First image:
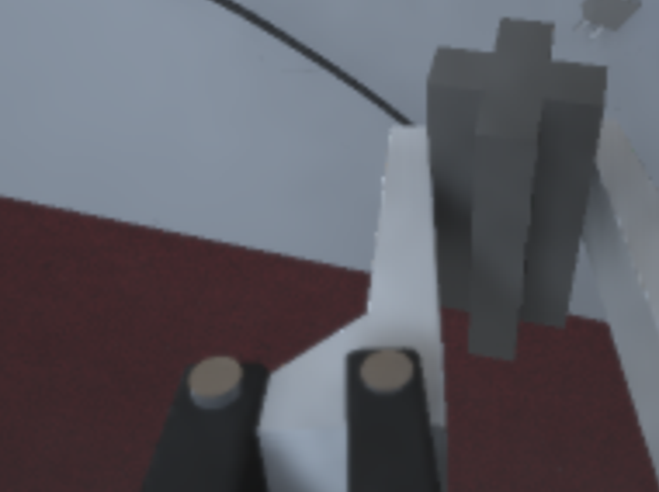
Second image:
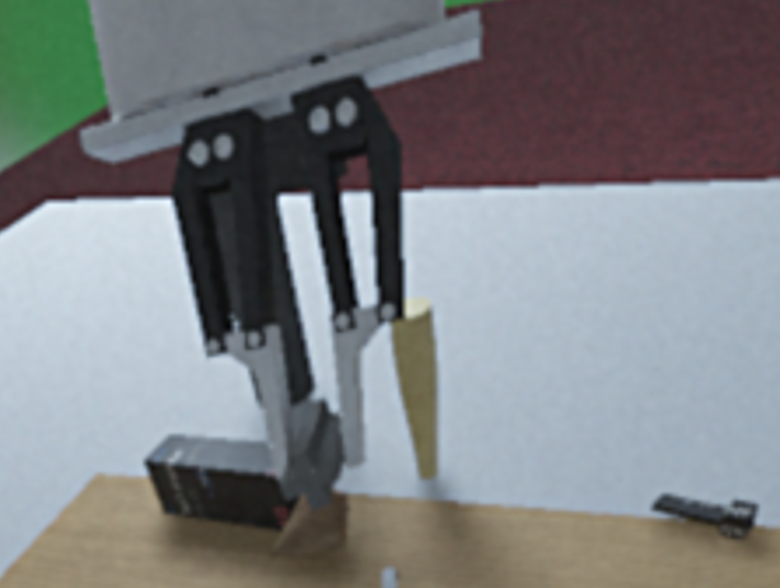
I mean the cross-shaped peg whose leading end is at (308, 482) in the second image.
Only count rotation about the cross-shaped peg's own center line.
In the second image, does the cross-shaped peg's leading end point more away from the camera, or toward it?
toward
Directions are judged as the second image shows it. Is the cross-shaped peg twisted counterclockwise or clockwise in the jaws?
counterclockwise
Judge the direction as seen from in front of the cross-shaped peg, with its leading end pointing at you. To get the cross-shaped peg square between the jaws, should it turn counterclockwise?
no
